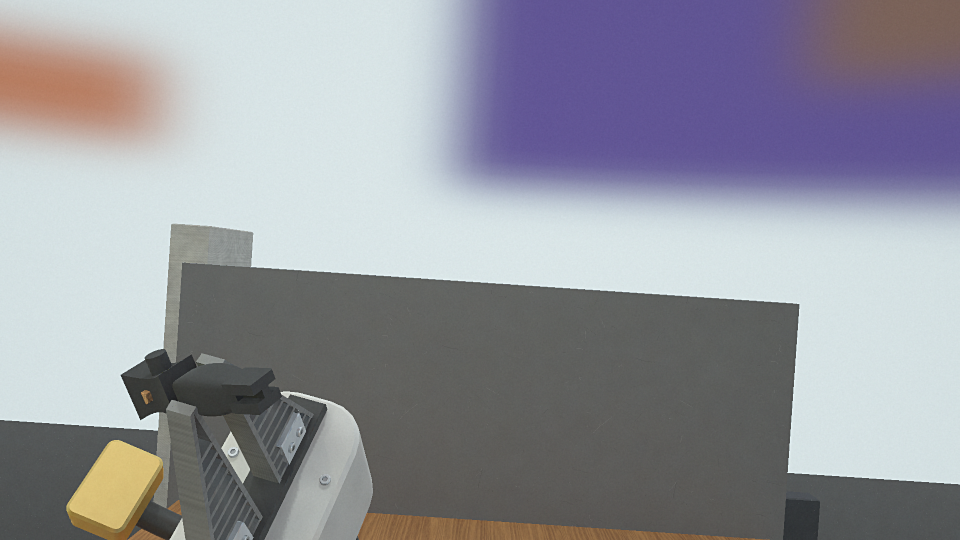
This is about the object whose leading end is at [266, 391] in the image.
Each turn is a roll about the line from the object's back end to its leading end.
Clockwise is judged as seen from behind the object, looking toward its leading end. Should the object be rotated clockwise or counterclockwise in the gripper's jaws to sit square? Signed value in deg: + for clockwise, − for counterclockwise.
25
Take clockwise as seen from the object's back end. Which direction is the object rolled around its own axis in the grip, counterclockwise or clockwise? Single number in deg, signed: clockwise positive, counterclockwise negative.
-25
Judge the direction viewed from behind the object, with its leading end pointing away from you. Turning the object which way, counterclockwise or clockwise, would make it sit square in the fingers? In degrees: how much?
Clockwise, 25 degrees
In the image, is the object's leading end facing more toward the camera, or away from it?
Toward
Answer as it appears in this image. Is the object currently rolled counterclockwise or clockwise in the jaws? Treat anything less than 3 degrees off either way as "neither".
Clockwise
